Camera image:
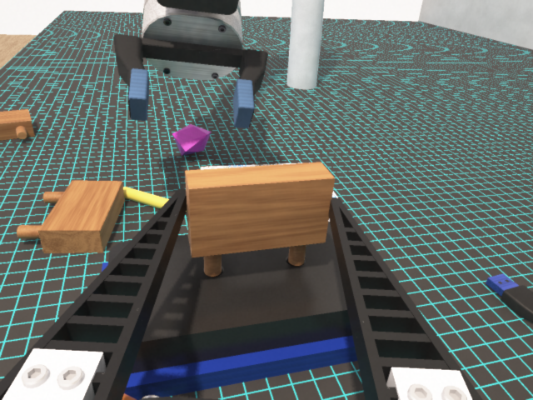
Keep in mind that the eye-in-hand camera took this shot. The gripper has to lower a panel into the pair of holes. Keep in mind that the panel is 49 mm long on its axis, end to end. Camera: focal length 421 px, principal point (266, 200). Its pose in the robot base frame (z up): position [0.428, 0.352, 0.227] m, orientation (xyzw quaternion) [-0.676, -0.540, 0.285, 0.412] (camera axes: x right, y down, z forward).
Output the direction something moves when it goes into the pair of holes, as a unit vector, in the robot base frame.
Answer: [0.00, 0.00, -1.00]

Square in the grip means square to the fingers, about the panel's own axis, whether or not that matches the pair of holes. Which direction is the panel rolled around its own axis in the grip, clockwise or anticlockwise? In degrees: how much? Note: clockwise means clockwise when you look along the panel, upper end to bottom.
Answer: 16° anticlockwise

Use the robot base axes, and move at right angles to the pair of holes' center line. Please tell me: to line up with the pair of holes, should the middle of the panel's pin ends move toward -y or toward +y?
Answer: +y

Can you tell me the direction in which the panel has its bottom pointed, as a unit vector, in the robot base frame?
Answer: [0.00, 0.00, -1.00]

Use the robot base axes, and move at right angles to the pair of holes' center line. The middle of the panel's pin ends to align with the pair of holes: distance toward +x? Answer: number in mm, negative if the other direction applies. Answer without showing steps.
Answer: -3.0

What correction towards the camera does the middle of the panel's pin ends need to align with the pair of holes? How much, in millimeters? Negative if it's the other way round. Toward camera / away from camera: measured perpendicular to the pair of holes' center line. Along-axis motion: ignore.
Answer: -3.1

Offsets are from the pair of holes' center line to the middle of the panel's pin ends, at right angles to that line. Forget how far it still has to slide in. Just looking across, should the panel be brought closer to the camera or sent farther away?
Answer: farther away

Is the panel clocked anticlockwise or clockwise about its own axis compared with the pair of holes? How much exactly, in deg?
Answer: 0°

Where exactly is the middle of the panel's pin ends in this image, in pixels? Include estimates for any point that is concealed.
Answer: (255, 266)

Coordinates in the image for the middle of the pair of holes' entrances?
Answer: (255, 265)

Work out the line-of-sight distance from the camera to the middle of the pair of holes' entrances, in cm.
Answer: 20.5 cm

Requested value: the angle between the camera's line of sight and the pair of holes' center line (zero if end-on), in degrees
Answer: 51

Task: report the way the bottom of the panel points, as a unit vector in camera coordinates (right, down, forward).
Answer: [-0.05, 0.87, 0.50]

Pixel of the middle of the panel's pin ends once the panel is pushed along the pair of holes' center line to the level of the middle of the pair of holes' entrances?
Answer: (255, 269)
